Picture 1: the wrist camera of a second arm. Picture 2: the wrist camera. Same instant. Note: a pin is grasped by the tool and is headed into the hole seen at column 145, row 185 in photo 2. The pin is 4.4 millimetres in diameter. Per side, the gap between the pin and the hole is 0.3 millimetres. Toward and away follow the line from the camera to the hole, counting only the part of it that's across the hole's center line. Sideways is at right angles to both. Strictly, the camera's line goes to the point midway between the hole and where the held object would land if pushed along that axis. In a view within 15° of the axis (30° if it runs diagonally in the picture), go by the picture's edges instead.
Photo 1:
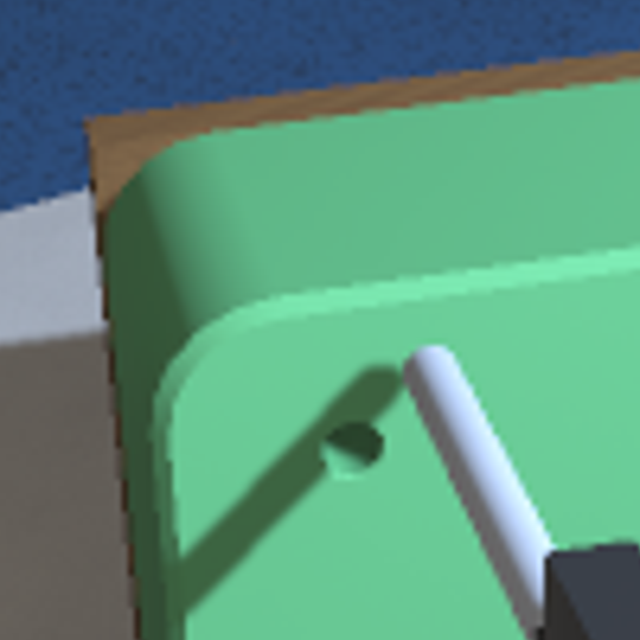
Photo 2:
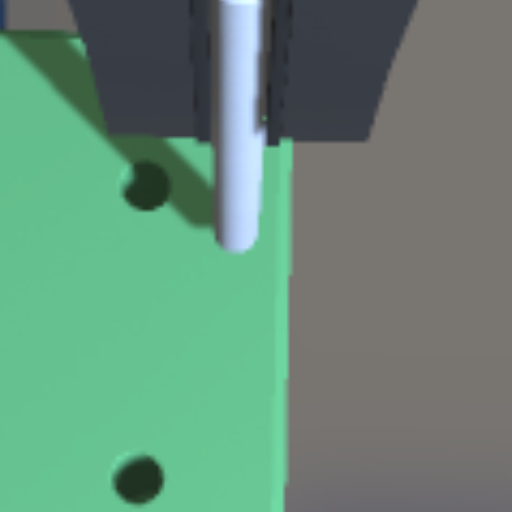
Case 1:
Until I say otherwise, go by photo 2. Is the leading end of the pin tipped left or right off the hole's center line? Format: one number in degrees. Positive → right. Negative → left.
0

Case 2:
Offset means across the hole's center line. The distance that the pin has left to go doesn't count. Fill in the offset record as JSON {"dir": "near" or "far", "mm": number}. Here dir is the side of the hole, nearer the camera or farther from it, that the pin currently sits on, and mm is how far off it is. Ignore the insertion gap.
{"dir": "near", "mm": 6.3}

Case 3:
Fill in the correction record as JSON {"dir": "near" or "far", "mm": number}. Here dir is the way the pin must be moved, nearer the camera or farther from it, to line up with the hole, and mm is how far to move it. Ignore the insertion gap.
{"dir": "far", "mm": 6.3}
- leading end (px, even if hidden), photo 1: [427, 366]
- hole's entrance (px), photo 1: [352, 450]
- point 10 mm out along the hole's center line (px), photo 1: [381, 520]
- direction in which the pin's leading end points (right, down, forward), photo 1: [-0.19, -0.49, 0.85]
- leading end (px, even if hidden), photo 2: [235, 232]
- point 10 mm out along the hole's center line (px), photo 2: [141, 154]
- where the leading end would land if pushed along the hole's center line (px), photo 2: [235, 240]
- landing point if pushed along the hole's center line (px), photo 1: [416, 345]

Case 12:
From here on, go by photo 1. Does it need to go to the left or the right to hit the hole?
left

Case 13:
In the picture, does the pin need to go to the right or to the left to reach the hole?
It needs to go to the left.
